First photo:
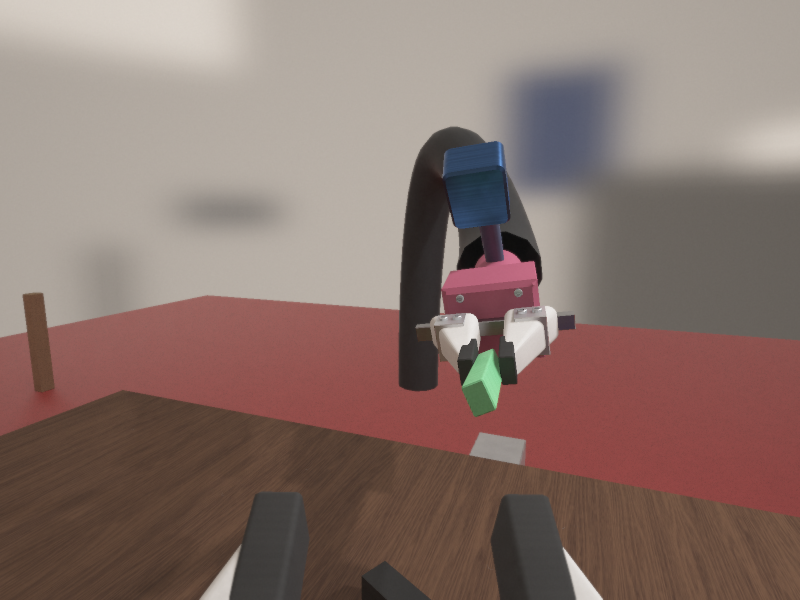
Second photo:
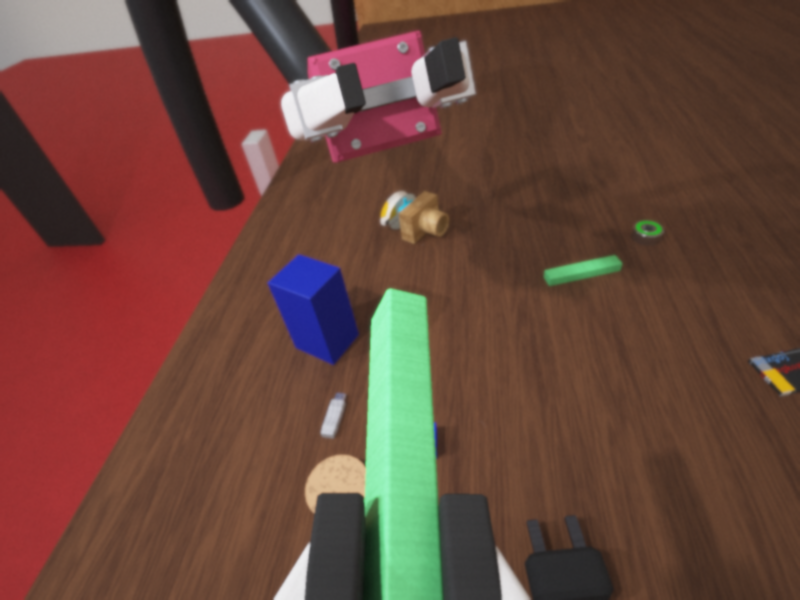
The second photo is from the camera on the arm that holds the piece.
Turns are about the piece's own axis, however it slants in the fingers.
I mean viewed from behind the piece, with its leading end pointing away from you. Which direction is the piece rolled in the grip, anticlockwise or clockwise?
clockwise
